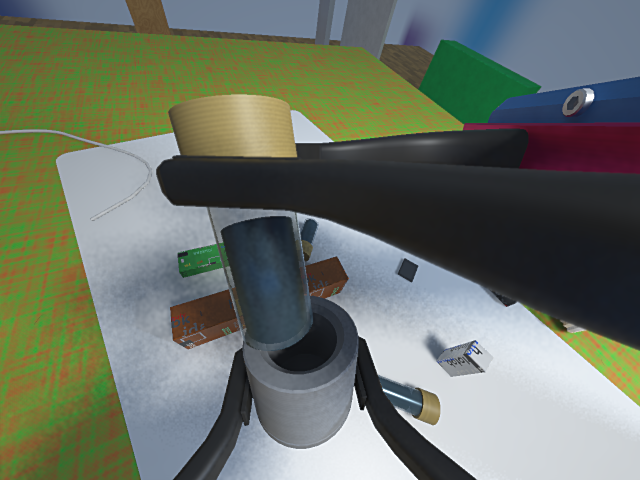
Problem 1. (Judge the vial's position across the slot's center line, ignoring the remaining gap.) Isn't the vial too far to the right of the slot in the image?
No
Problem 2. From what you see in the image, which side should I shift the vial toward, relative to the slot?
The right
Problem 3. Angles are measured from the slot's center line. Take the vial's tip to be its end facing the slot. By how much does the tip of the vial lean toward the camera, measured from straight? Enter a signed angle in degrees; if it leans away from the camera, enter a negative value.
10°
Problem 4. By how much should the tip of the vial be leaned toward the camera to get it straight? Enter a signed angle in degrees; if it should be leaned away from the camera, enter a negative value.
-10°
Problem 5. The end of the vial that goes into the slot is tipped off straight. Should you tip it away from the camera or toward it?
away
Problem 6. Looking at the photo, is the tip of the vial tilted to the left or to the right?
To the right.
